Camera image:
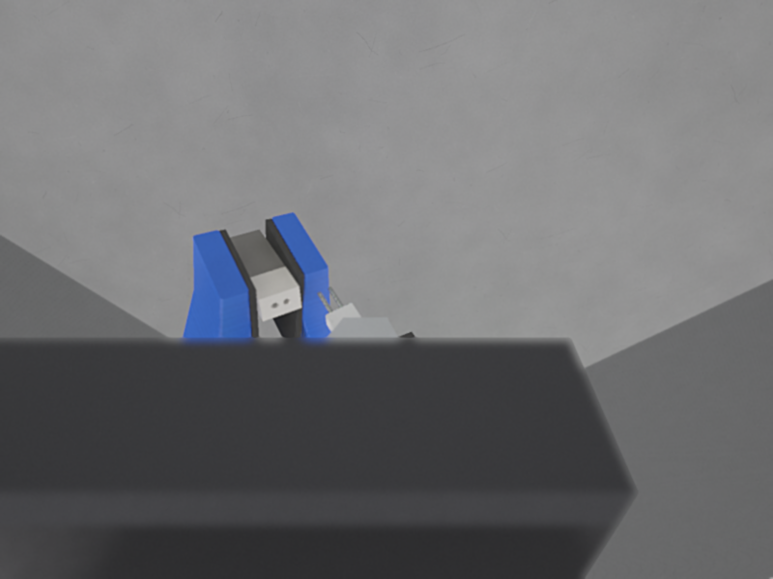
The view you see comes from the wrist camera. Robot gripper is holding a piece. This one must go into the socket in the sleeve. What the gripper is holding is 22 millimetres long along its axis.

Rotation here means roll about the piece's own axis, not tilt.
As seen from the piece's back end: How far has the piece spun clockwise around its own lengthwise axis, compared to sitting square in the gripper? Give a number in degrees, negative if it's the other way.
-7

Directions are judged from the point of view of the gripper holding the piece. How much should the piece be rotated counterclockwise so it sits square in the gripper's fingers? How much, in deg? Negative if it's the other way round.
-7

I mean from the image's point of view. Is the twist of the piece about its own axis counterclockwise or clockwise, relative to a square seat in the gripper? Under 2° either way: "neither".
counterclockwise

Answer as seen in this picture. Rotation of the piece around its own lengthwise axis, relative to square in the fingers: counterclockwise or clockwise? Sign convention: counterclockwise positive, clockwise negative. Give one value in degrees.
7
